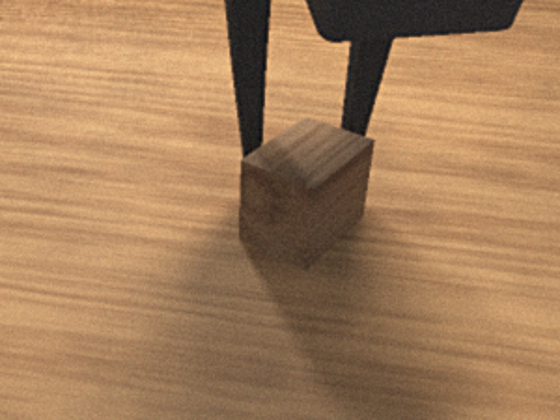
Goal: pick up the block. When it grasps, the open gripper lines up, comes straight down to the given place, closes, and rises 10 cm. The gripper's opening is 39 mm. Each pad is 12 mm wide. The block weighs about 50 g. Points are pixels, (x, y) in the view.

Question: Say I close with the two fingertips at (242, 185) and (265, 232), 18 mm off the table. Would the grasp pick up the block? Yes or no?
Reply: No
